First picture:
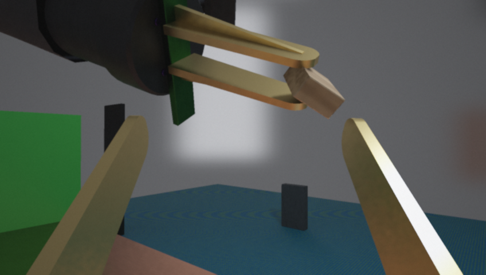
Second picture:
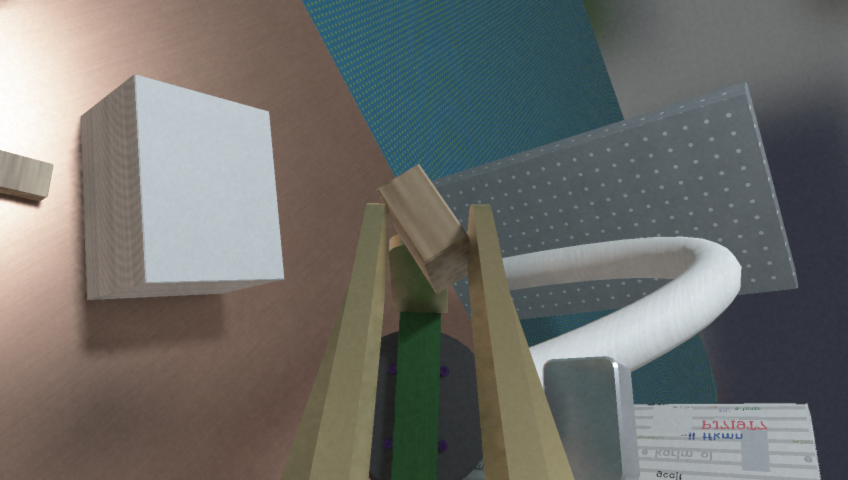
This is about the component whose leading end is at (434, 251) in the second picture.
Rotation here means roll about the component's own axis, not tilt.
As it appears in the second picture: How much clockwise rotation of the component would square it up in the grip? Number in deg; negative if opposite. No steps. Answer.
31.9
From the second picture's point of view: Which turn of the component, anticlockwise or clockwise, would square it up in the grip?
clockwise
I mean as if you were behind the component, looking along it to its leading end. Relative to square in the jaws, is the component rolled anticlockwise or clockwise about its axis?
anticlockwise
